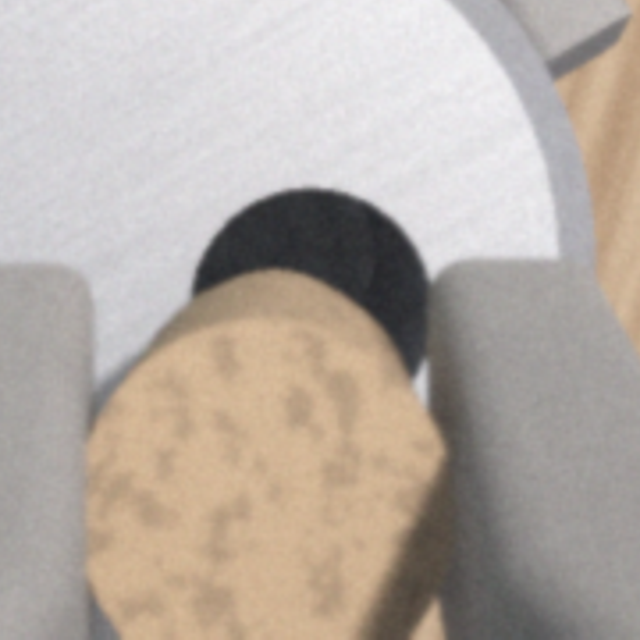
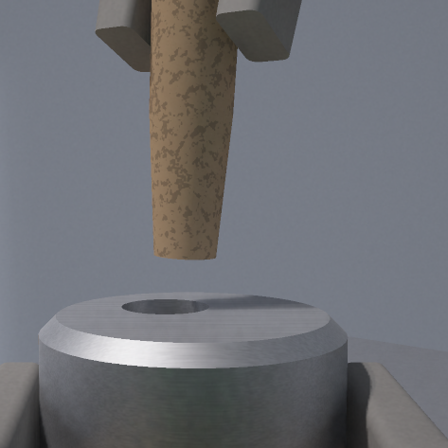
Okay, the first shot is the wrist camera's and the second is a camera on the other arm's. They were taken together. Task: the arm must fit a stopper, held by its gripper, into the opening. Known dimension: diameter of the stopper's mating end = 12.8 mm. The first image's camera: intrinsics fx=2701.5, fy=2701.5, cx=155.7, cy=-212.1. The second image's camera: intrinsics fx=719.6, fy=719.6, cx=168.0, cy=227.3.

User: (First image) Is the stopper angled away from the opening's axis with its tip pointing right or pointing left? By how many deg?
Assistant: right, 3°
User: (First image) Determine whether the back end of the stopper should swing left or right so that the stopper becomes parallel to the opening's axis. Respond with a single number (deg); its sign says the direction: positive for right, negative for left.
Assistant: 3
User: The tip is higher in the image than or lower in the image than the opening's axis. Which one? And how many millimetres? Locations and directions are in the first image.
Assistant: lower, 2 mm
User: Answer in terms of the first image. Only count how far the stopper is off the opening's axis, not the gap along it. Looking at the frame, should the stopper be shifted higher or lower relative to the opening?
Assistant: Higher
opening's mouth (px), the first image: (311, 311)
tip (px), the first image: (274, 364)
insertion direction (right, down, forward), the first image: [0.01, 0.10, 1.00]
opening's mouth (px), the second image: (165, 306)
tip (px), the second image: (184, 255)
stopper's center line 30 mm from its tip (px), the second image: (193, 59)
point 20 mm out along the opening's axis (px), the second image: (165, 177)
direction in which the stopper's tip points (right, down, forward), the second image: [-0.04, 1.00, 0.08]
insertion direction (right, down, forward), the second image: [0.00, 1.00, 0.06]
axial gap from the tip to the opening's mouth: 8 mm
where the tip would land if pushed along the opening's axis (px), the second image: (184, 305)
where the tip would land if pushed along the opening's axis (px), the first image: (269, 347)
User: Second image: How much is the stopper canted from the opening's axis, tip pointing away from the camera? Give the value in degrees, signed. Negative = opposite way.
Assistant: 1
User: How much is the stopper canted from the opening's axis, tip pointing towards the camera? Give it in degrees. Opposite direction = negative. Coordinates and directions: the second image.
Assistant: -1
